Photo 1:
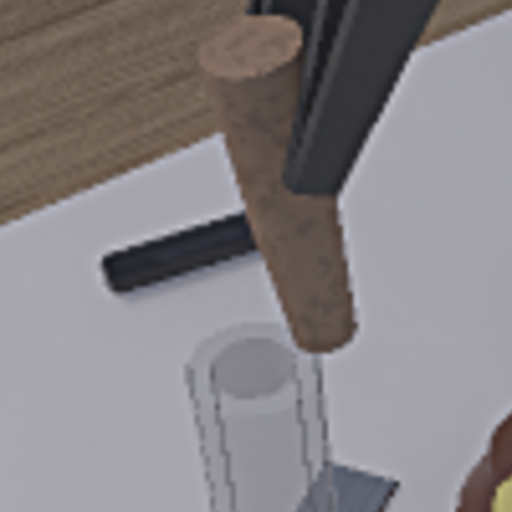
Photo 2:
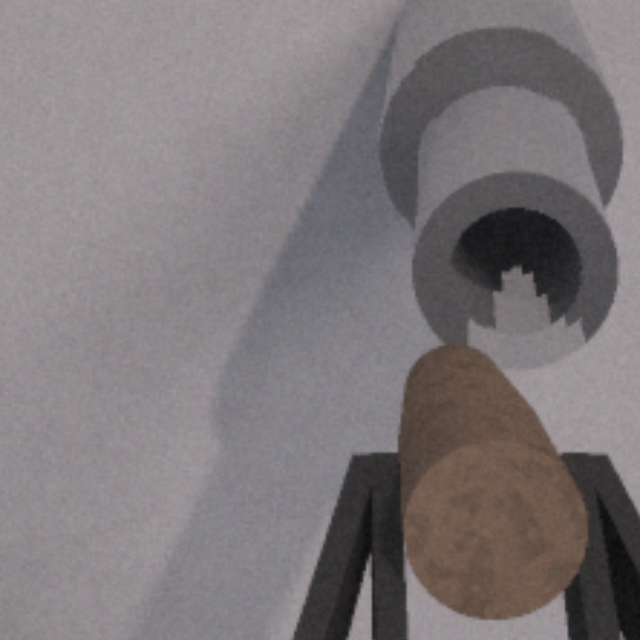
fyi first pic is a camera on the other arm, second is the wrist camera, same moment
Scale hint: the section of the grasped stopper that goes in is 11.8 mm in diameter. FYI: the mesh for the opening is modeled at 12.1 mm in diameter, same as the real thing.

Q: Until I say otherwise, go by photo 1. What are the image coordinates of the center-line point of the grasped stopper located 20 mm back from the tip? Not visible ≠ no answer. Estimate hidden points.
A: (295, 216)
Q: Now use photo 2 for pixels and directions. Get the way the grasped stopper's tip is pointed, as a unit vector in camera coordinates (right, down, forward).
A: [0.00, -0.15, 0.99]
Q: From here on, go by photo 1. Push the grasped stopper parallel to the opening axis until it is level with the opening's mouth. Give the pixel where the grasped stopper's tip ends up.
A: (329, 371)
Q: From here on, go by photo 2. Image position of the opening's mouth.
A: (515, 272)
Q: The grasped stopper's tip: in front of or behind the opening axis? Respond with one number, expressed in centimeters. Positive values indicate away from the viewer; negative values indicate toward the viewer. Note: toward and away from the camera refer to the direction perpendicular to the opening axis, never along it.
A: 0.9
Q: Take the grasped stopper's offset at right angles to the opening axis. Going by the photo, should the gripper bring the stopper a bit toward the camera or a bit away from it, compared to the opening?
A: A bit toward the camera, 9 mm.
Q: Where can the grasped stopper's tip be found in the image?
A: (454, 393)
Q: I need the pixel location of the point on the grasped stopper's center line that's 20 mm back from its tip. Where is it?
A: (469, 444)
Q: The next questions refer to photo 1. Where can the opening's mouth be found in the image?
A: (253, 368)
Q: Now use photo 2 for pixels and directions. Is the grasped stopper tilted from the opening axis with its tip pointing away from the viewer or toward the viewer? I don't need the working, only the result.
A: away
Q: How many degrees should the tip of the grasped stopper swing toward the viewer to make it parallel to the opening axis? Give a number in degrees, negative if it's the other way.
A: 6
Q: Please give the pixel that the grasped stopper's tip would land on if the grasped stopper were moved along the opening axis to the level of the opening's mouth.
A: (454, 367)
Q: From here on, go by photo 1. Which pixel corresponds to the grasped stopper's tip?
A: (325, 331)
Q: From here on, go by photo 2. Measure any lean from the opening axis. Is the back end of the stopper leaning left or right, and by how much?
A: Right, 4°
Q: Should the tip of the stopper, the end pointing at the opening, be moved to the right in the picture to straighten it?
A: Yes
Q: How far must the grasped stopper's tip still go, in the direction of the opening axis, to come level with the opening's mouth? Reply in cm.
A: 0.8 cm
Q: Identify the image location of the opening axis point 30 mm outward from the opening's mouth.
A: (527, 369)
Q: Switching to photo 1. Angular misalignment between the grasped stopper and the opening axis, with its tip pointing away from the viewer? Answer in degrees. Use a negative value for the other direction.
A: -1
